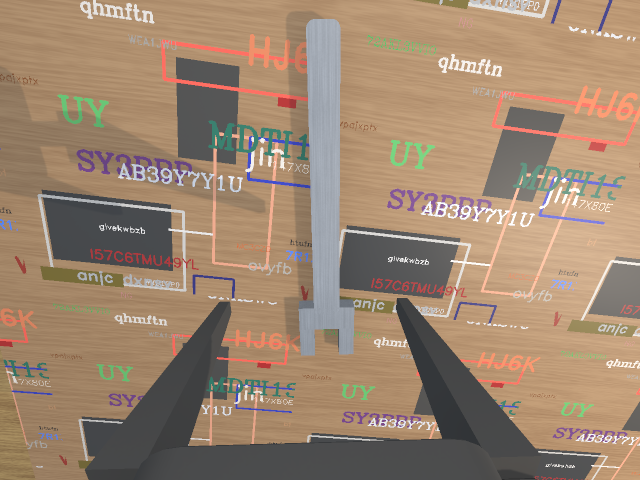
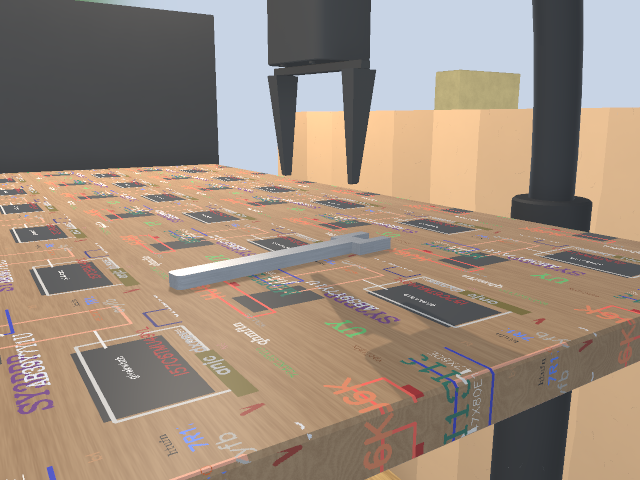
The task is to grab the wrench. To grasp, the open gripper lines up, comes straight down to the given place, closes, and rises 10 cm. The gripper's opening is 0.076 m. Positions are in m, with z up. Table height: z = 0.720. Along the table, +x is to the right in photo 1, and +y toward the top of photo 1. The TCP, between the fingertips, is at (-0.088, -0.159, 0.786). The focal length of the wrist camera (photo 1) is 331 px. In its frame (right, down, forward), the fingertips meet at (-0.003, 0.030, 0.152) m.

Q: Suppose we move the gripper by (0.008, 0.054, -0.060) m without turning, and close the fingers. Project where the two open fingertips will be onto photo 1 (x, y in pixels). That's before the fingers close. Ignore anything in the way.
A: (259, 166) and (392, 165)

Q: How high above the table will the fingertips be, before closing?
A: 0.006 m

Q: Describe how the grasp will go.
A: It's held firmly, and lifts cleanly.

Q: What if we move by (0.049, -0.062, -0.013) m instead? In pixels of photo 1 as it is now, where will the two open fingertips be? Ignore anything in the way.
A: (334, 387) and (467, 384)

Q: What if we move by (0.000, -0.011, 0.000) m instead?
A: (232, 326) and (394, 322)

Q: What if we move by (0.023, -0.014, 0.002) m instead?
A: (281, 333) and (442, 329)

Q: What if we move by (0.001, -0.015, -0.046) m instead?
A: (252, 286) and (378, 283)

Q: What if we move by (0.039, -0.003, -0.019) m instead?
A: (315, 290) and (462, 287)

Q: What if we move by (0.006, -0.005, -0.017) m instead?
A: (250, 297) and (398, 294)

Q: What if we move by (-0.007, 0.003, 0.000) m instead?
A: (214, 302) and (381, 298)
